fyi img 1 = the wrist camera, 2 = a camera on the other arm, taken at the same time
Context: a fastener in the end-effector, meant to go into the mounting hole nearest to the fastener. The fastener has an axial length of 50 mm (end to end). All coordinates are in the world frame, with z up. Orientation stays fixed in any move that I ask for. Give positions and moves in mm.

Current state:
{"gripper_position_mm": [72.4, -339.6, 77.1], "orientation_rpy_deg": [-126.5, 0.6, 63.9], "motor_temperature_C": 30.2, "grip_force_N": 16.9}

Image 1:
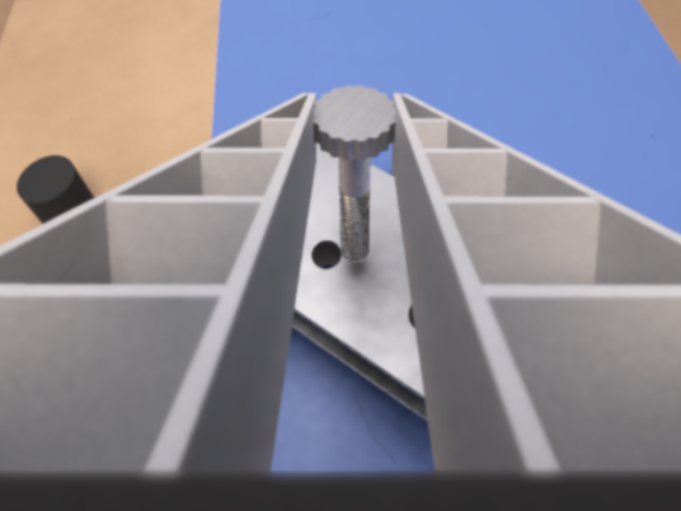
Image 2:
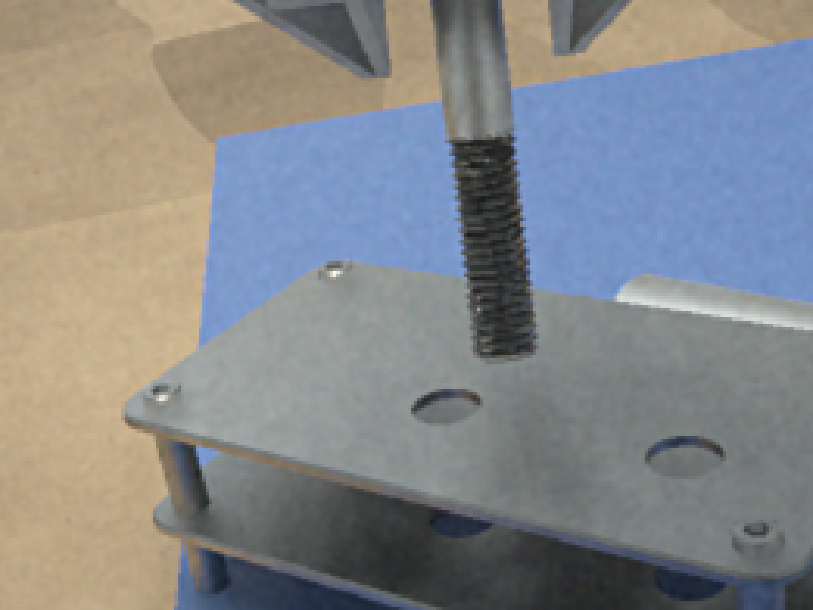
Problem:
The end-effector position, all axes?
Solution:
[72.4, -339.6, 77.1]
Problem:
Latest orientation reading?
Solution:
[-126.5, 0.6, 63.9]
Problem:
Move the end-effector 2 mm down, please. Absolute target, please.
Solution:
[72.4, -339.6, 75.1]
